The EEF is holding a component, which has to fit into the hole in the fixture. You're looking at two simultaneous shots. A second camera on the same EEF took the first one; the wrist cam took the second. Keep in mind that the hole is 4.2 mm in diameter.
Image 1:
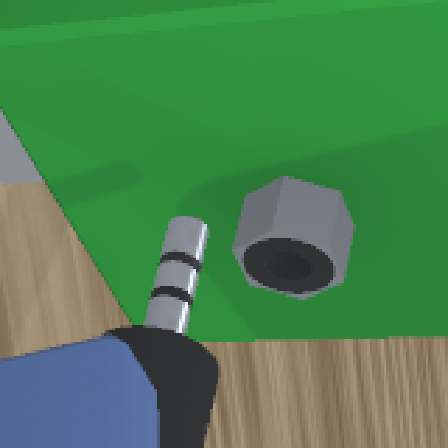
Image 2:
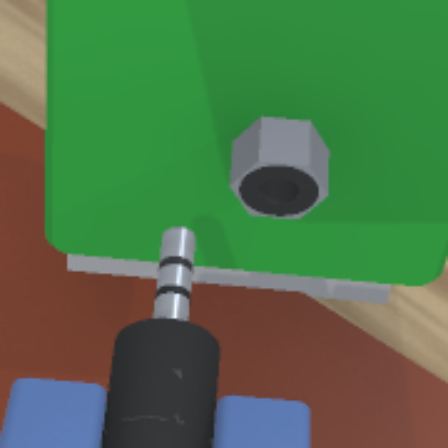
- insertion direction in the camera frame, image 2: [0.02, -0.71, 0.71]
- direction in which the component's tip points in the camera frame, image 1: [0.21, -0.85, 0.49]
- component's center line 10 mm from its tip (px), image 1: [166, 320]
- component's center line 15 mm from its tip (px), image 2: [166, 356]
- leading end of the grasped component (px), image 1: [189, 223]
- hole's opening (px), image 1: [288, 266]
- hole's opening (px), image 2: [279, 190]
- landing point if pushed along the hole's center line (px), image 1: [195, 201]
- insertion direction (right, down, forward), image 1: [0.21, -0.85, 0.49]
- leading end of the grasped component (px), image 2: [179, 233]
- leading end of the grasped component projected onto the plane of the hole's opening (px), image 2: [181, 214]
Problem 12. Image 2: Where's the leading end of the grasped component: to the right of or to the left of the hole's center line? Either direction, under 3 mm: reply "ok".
left
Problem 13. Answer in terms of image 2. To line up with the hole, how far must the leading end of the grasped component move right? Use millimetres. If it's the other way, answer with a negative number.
10.0
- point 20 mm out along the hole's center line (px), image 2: [270, 356]
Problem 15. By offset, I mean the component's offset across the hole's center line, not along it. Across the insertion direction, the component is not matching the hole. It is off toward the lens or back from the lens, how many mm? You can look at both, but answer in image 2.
Back from the lens, 5.2 mm.
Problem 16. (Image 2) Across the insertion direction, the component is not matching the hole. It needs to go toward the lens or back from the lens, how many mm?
Toward the lens, 5.2 mm.
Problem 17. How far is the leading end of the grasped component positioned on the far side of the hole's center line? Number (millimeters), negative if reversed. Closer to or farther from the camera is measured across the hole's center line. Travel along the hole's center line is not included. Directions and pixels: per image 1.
-6.6
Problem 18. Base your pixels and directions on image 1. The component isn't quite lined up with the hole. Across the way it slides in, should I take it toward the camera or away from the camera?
away
